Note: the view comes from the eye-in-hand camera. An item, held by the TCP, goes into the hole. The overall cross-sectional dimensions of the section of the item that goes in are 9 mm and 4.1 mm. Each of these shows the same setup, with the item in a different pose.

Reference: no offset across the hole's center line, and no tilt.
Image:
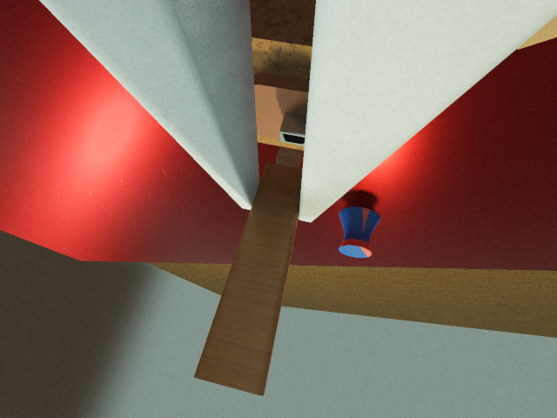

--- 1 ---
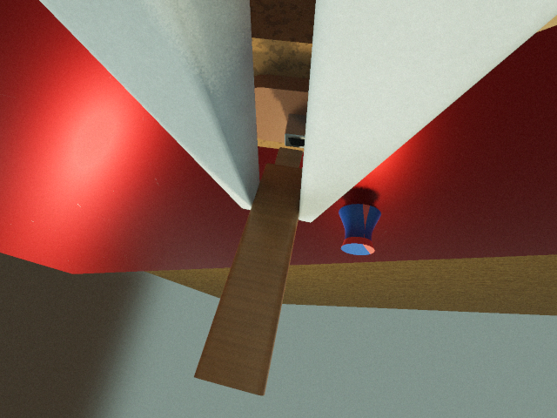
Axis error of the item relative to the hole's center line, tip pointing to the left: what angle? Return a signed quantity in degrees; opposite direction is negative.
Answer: -4

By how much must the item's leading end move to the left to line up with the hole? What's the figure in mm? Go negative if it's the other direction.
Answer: -2.8

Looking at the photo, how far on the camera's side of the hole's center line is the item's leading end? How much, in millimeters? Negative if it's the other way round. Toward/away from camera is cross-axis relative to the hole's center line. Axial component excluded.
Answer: -4.4
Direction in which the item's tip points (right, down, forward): [0.23, -0.87, 0.43]

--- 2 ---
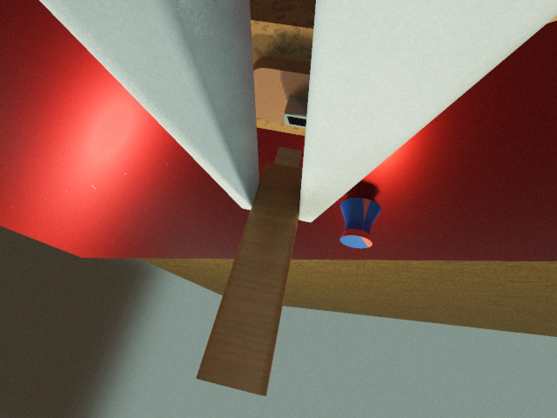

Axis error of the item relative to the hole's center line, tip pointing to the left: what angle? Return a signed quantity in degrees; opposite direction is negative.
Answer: 1

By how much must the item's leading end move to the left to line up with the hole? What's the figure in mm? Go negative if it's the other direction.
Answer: 0.0

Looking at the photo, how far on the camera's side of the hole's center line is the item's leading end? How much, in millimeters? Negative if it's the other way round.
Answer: 0.0
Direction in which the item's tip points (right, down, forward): [0.22, -0.88, 0.43]

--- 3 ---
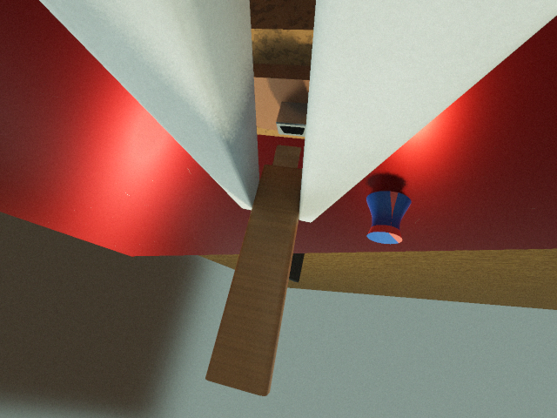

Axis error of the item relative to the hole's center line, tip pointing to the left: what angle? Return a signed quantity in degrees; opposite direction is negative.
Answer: 1

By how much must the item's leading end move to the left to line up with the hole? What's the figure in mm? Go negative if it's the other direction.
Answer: 0.6

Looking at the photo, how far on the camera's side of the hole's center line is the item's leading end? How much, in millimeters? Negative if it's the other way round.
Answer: -2.1
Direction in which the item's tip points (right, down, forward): [0.21, -0.94, 0.26]

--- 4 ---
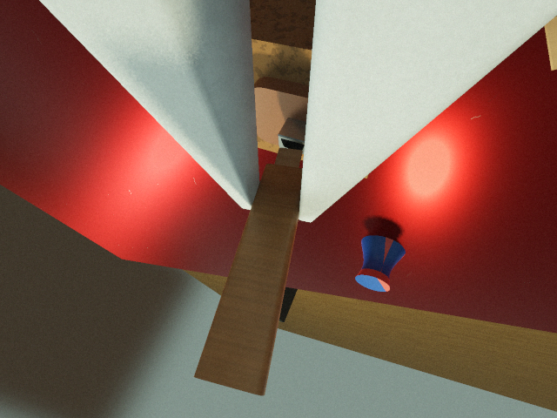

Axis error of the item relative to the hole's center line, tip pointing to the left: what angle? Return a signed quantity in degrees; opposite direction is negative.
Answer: 11

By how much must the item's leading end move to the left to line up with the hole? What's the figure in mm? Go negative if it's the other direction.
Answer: 0.7

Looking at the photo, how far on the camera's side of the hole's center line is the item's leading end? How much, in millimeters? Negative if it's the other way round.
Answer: -1.7
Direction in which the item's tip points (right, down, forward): [0.23, -0.87, 0.43]

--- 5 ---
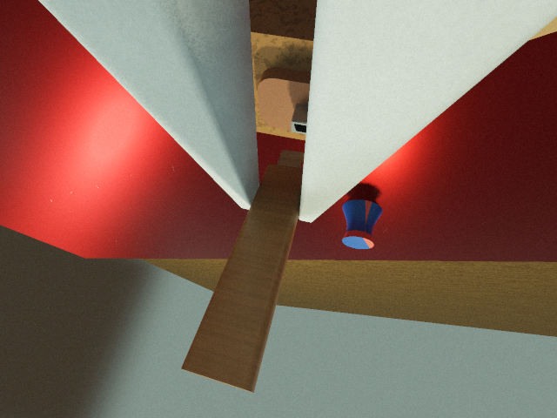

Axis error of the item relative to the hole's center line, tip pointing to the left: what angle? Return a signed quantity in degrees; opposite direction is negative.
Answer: -3

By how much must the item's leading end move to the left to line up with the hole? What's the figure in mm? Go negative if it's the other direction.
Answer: -1.7

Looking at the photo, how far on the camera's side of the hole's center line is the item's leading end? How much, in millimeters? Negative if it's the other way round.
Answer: 3.9
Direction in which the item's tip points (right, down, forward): [0.27, -0.82, 0.50]
